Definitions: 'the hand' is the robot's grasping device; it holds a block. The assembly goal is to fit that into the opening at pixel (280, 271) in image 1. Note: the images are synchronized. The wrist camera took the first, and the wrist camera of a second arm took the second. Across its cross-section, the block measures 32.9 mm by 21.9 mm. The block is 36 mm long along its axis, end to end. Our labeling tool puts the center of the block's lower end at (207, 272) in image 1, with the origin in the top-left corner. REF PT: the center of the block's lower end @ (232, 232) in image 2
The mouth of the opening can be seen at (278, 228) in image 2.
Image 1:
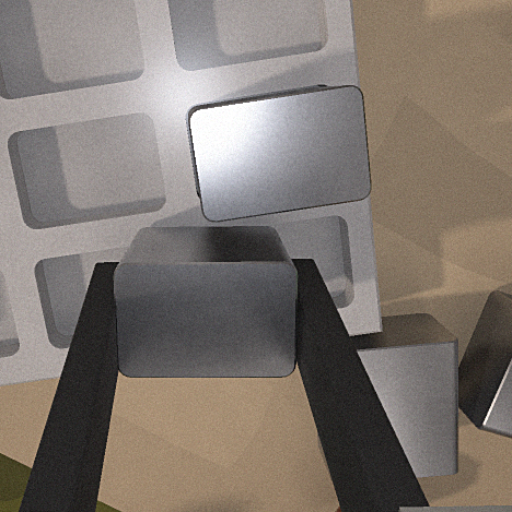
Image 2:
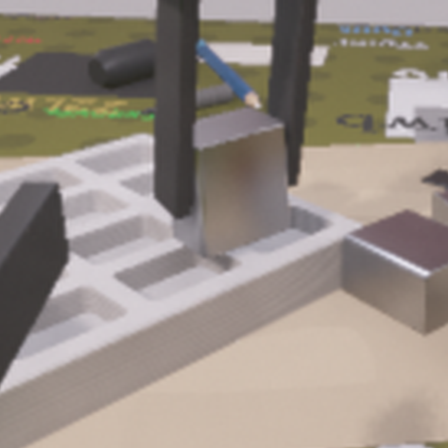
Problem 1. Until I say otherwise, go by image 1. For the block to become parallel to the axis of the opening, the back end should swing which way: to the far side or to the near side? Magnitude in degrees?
Far side, 2°
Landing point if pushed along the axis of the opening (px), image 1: (206, 268)
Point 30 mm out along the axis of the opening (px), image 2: (277, 144)
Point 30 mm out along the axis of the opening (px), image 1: (301, 310)
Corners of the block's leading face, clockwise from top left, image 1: (135, 226), (278, 225), (277, 316), (138, 317)
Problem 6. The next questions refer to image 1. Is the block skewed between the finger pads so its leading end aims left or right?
Right
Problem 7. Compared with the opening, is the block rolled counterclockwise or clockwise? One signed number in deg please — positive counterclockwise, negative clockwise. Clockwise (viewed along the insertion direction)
-8
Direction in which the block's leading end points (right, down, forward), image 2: [0.03, 0.93, 0.37]
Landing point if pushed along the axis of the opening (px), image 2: (232, 241)
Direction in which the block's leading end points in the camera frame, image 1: [0.04, -0.21, 0.98]
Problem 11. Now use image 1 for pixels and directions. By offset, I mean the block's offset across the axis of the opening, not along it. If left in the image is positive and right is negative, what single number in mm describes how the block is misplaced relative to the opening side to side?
+16.5 mm
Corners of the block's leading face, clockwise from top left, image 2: (170, 236), (255, 207), (293, 228), (205, 260)
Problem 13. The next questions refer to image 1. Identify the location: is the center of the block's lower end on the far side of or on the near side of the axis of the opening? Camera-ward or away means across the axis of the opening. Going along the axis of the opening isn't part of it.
Near side
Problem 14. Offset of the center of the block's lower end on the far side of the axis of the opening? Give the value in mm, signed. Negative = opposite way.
-6.3
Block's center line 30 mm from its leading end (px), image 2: (225, 145)
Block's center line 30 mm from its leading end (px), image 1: (205, 310)
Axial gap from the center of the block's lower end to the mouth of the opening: 3.2 mm
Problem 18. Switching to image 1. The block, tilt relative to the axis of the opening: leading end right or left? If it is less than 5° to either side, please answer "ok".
ok
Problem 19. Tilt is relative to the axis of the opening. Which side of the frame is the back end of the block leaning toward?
Left
